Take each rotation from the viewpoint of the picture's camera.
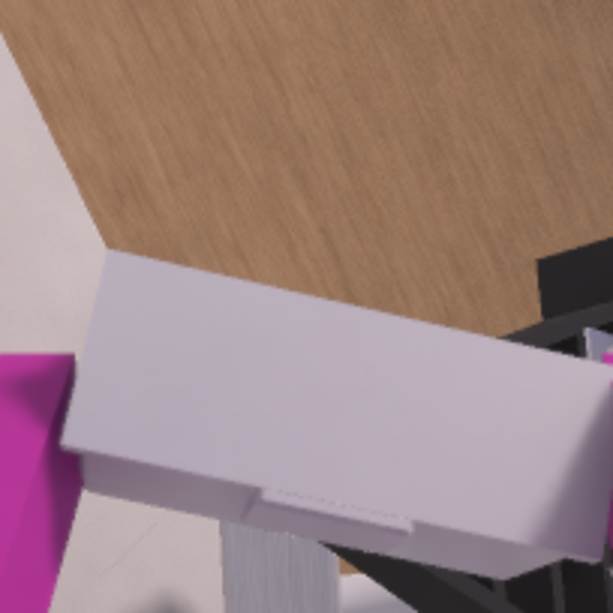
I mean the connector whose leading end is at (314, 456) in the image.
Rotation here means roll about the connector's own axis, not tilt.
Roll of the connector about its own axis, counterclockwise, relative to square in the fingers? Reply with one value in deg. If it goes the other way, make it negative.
-11
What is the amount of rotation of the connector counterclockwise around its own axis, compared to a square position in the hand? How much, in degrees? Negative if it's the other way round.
-11
